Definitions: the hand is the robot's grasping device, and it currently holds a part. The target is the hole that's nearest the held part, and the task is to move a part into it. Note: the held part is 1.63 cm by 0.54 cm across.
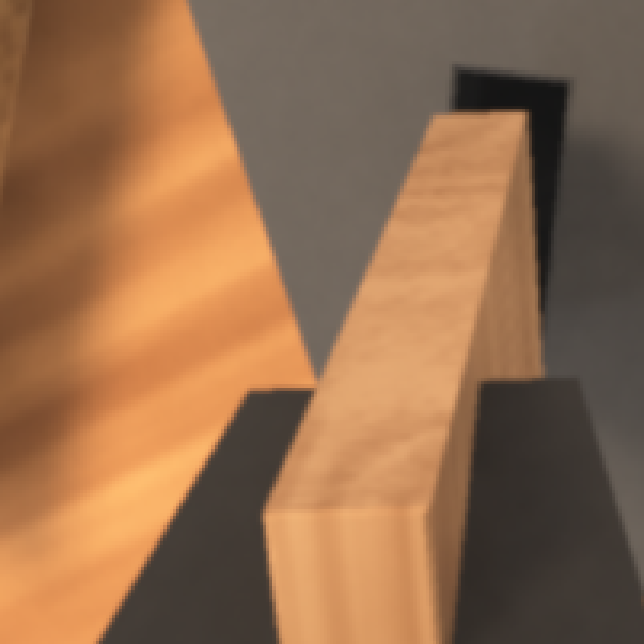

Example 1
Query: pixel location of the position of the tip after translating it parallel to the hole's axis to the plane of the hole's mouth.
x=498, y=225
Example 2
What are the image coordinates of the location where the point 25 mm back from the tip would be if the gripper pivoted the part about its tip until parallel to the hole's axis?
x=453, y=352
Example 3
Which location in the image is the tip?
x=490, y=248
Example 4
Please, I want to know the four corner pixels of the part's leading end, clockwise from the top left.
x=434, y=114, x=526, y=110, x=543, y=375, x=455, y=378
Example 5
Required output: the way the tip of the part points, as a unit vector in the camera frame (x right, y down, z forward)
[0.01, -0.42, 0.91]
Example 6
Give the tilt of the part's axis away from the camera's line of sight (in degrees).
17
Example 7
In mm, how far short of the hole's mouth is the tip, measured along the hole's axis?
Unclear when looking along the axis: roughly 3 to 17 mm. A look from the side would settle it.
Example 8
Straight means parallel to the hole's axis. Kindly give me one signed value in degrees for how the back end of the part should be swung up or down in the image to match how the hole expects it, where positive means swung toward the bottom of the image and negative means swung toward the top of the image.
-5°
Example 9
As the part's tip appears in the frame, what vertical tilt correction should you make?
Tip tilted down
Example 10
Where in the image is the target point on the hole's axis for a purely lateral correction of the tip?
x=490, y=243
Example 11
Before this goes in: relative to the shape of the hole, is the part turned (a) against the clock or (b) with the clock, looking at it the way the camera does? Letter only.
a
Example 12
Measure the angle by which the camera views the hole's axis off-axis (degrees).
11
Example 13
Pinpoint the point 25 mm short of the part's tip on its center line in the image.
x=454, y=391
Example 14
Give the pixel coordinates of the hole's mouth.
x=499, y=219
